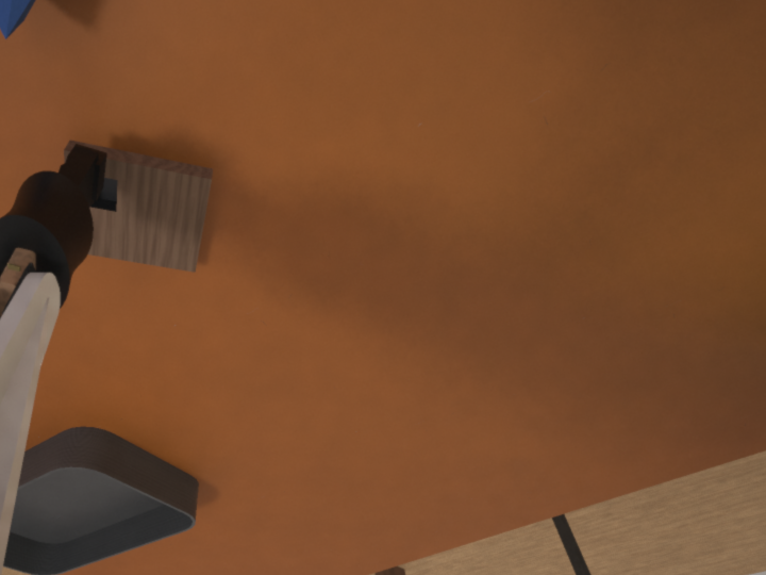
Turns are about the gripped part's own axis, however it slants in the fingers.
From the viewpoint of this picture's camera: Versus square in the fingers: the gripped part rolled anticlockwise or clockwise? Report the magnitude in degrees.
clockwise, 16 deg

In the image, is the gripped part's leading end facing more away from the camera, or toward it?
away

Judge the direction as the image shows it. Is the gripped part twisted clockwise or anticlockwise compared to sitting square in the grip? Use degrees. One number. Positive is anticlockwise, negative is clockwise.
-16
